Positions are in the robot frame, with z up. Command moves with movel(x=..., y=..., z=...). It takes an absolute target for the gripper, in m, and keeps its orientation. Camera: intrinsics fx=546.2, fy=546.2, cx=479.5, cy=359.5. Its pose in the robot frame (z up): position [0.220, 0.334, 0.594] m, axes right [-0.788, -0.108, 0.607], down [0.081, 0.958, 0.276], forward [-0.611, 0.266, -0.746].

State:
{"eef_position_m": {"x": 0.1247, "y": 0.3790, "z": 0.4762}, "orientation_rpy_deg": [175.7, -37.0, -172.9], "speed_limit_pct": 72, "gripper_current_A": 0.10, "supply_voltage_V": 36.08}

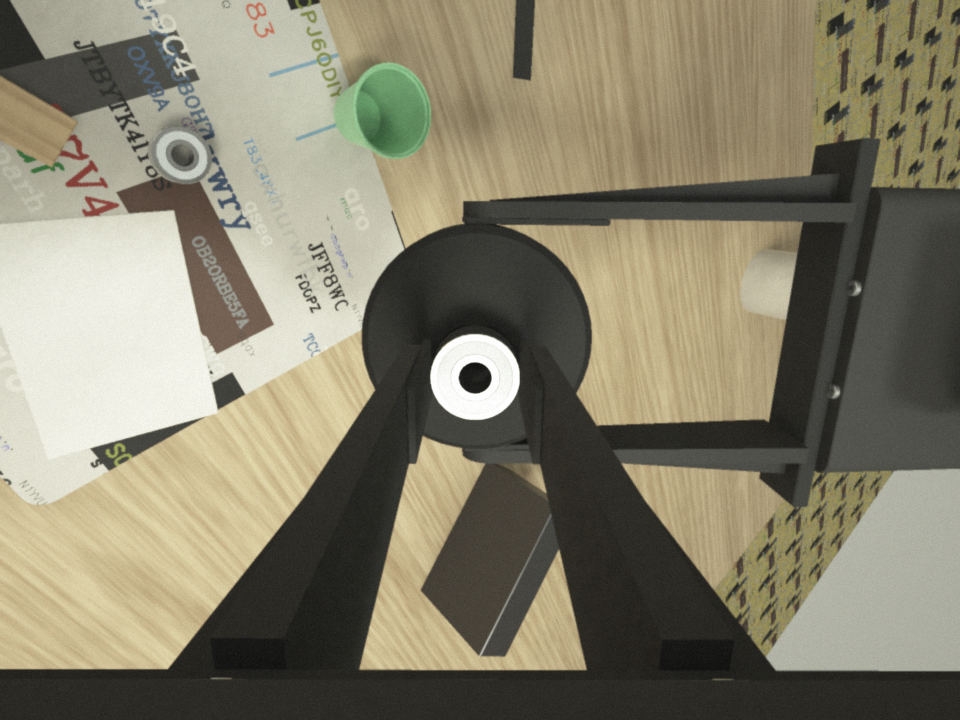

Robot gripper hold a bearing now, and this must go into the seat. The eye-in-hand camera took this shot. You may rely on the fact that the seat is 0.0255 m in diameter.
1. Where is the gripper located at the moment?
{"x": 0.1247, "y": 0.3790, "z": 0.4762}
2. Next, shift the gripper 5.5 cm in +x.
movel(x=0.1797, y=0.3790, z=0.4762)
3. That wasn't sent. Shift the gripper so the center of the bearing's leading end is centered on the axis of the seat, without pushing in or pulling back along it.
movel(x=0.1247, y=0.3790, z=0.4762)
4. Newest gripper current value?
0.10 A
